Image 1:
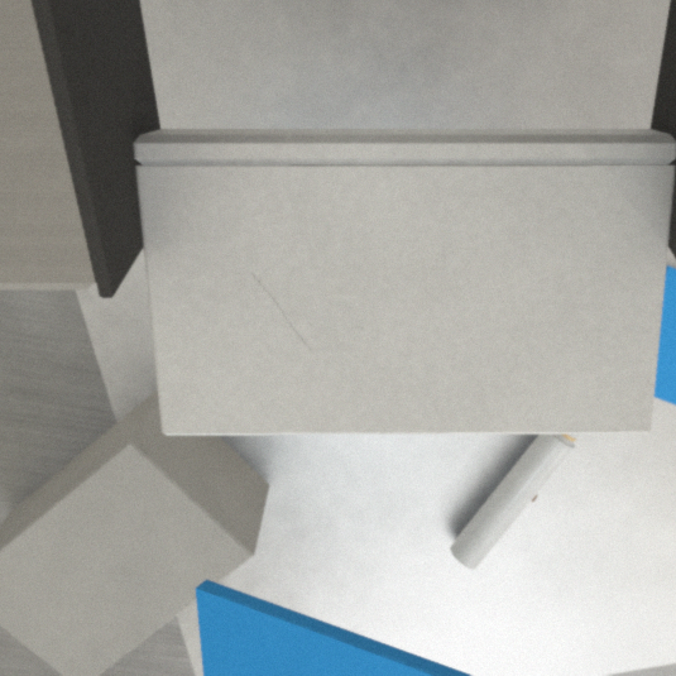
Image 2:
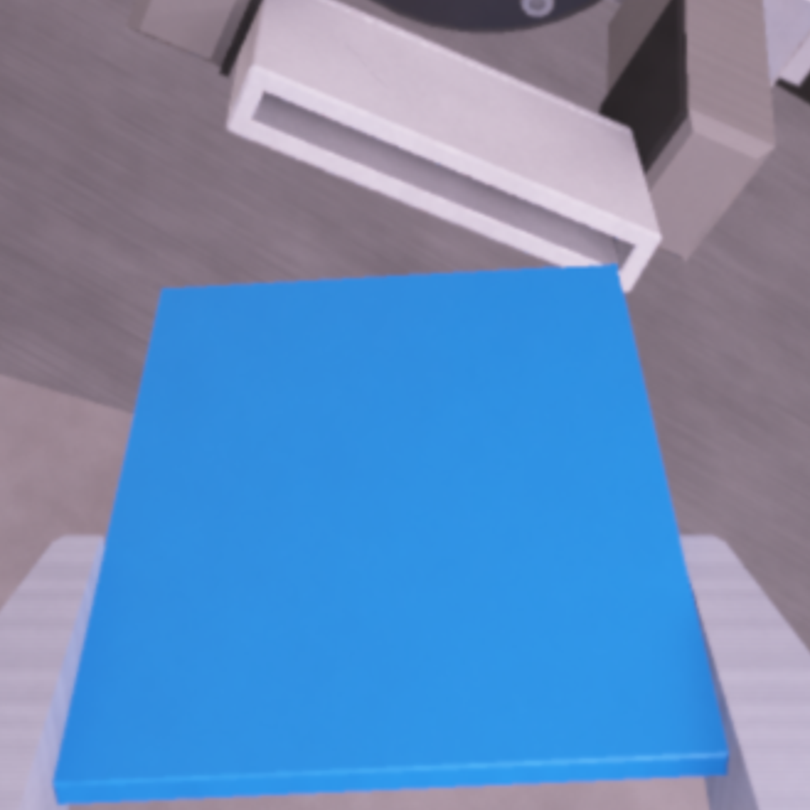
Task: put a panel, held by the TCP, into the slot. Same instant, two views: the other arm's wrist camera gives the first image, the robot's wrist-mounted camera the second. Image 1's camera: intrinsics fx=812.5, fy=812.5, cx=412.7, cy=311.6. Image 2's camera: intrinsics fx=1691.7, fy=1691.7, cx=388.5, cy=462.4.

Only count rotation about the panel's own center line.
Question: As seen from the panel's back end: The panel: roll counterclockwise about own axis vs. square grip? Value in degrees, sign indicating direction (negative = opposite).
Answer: 3.6

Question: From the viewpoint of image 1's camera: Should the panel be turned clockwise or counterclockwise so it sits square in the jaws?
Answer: counterclockwise
